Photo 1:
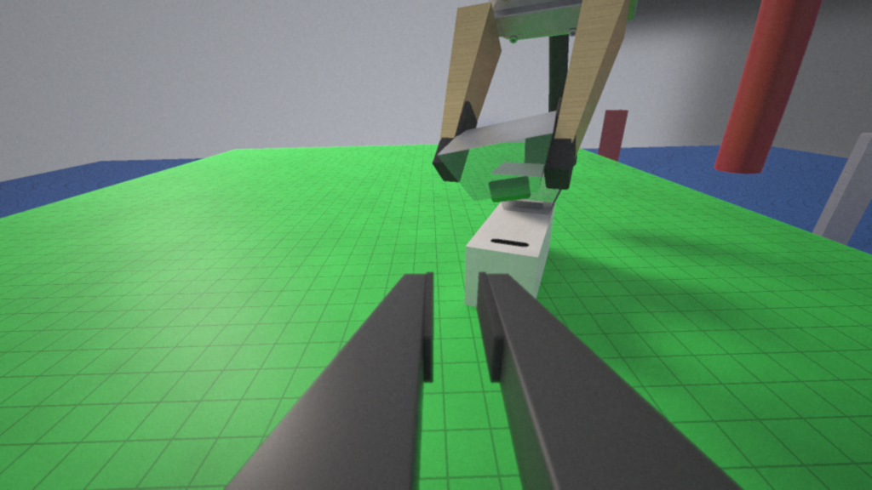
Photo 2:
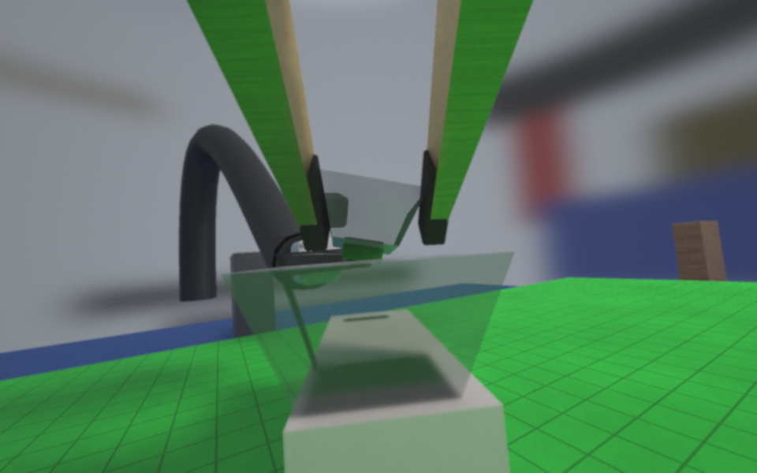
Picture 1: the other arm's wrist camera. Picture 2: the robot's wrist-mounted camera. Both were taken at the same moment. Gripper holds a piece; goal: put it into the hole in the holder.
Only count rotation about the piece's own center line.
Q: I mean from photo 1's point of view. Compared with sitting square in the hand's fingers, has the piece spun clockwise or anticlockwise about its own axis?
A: Anticlockwise
